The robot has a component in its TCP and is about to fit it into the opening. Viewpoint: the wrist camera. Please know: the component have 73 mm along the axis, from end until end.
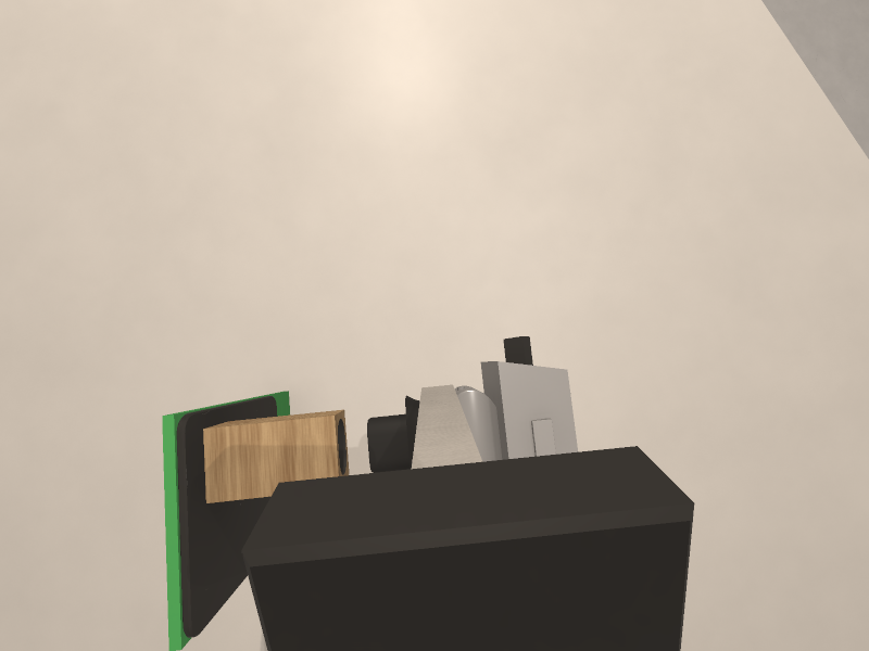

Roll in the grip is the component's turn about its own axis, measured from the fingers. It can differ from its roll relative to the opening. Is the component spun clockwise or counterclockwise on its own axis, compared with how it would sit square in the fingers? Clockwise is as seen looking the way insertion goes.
Clockwise

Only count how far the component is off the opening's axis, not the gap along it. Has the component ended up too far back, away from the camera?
No

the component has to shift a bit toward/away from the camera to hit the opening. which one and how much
away, 20.5 mm

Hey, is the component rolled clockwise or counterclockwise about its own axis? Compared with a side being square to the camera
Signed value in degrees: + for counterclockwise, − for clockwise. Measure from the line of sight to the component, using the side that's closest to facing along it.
11

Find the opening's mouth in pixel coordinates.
(342, 446)

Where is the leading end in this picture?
(370, 445)

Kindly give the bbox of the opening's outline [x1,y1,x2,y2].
[337, 418, 346, 474]

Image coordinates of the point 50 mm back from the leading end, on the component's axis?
(500, 431)

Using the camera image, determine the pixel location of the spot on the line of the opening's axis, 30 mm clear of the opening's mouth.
(412, 439)

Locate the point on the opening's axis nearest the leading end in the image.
(377, 442)
